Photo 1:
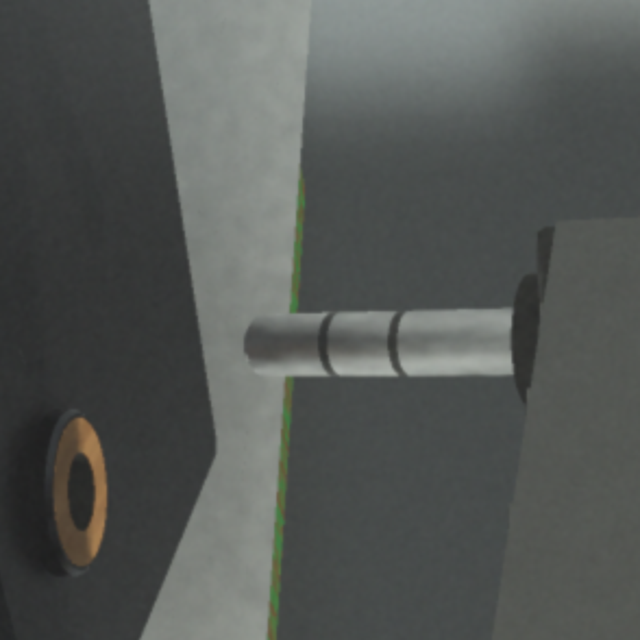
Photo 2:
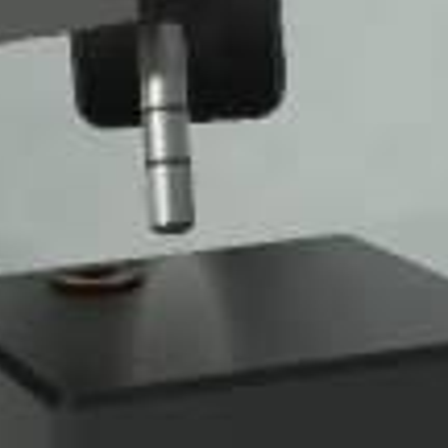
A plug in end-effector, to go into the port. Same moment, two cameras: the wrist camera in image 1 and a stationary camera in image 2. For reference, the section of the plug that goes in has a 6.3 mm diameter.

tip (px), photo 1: (254, 345)
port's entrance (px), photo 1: (81, 491)
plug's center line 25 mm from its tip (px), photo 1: (482, 342)
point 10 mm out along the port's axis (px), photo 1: (200, 486)
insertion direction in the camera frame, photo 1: [-1.00, 0.05, 0.00]
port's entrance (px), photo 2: (96, 274)
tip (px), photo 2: (172, 232)
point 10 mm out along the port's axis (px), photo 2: (93, 207)
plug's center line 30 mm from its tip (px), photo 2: (159, 21)
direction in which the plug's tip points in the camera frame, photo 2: [0.06, 0.98, -0.17]
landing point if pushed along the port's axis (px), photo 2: (175, 308)
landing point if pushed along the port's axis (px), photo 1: (149, 350)
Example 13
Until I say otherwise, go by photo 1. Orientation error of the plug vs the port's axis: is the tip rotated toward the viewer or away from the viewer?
away
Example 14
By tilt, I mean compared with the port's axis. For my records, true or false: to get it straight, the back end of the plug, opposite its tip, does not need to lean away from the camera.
False
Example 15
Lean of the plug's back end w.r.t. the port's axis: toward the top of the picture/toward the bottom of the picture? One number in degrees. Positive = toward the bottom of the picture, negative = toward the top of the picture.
3
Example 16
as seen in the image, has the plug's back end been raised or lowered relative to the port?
it's been lowered.
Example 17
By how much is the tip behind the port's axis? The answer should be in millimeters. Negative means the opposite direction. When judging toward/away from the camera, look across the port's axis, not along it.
21.8
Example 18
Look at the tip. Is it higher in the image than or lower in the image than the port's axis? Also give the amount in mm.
higher, 12.8 mm
